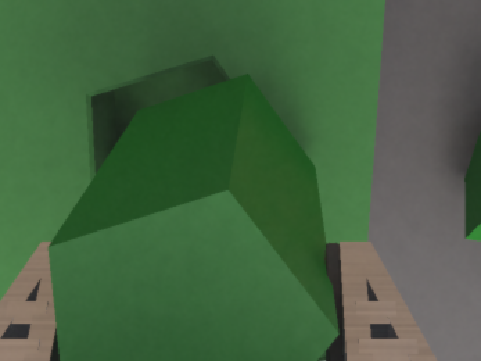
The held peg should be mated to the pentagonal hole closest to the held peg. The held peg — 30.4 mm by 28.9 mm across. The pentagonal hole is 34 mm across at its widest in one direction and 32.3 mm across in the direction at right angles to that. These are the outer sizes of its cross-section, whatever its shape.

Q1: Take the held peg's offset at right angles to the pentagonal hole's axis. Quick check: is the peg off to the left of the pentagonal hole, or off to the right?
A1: It's off to the right.
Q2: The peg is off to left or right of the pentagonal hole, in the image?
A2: Right
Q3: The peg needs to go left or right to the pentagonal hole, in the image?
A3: Left
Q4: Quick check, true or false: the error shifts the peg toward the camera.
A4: True
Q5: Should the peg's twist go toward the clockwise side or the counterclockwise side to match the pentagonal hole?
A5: clockwise
